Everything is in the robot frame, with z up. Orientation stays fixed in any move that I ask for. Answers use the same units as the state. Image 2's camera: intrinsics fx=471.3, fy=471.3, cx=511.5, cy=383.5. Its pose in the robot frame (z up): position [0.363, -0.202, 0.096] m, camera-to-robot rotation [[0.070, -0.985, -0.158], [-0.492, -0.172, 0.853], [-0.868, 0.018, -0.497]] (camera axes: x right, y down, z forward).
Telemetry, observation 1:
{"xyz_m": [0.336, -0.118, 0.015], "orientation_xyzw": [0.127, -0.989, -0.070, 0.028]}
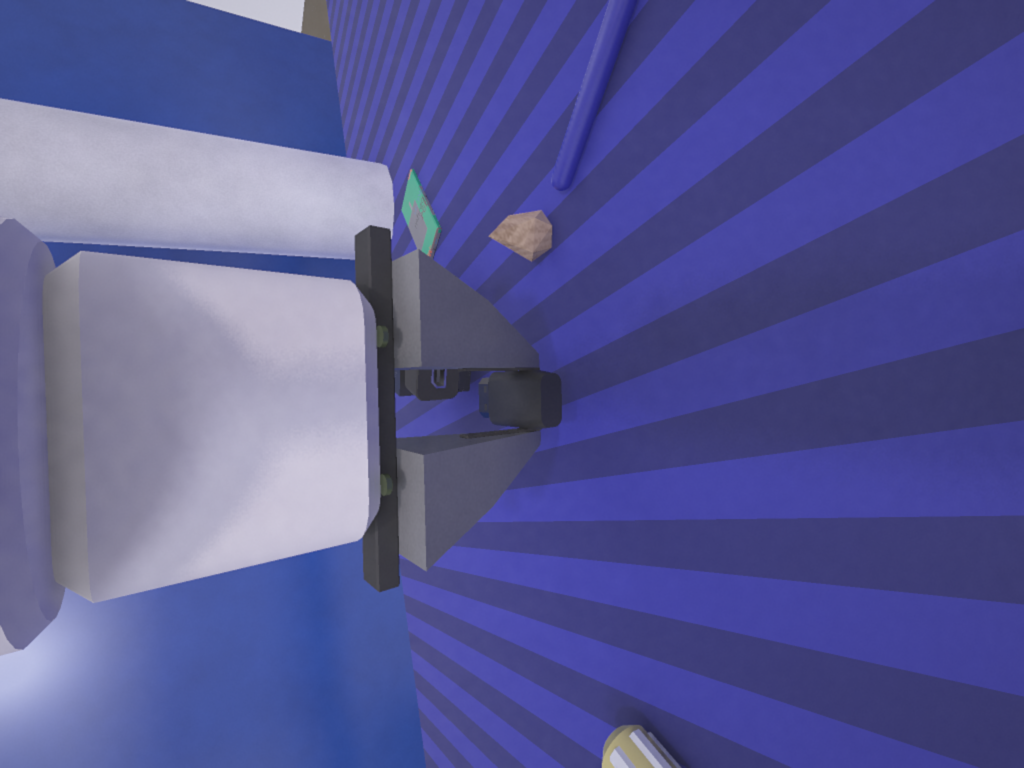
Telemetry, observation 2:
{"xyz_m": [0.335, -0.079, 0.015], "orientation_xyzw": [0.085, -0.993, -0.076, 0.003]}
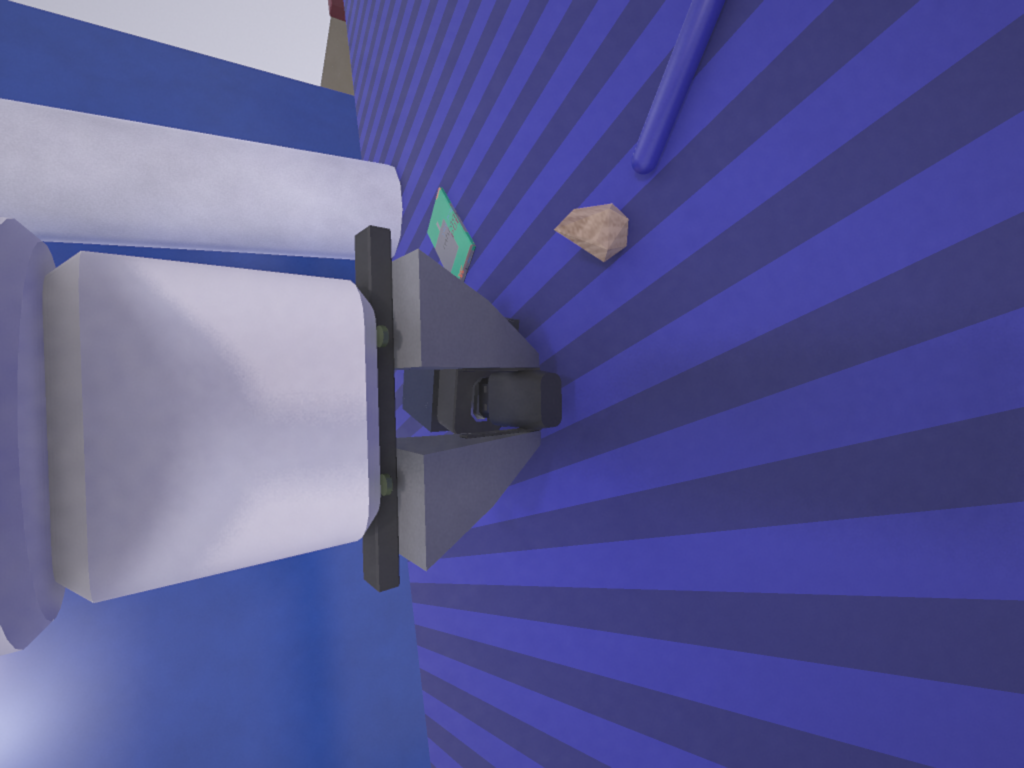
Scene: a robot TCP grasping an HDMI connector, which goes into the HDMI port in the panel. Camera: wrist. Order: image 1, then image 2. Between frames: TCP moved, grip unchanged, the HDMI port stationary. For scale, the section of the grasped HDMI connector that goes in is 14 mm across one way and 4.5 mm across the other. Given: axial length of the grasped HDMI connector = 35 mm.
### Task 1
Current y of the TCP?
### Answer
-0.079 m
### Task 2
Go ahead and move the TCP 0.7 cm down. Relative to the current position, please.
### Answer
[0.000, 0.000, -0.007]
